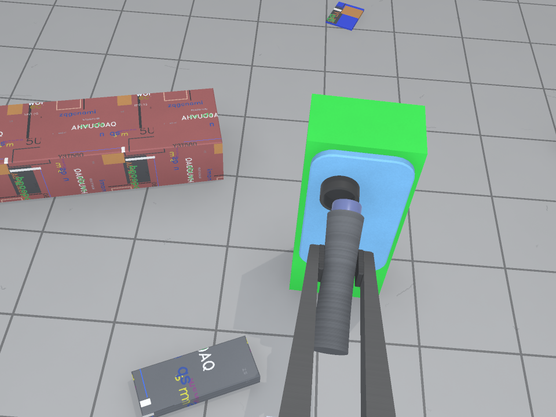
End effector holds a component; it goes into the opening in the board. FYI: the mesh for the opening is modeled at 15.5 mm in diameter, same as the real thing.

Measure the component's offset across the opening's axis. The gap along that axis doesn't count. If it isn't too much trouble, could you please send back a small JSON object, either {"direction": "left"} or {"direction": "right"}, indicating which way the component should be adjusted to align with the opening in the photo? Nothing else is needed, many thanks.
{"direction": "left"}
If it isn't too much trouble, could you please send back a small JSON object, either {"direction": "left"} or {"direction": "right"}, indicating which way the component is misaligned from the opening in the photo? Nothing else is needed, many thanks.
{"direction": "right"}
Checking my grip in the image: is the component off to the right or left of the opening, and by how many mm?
Right, 4 mm
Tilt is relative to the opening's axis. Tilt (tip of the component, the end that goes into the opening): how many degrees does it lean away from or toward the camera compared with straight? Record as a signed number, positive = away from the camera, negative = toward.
-17°
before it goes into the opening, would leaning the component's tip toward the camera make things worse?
yes
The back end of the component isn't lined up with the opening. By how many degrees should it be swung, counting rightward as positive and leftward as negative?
+4°
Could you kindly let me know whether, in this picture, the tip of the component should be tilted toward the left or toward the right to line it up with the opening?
The tip should be tilted toward the left.
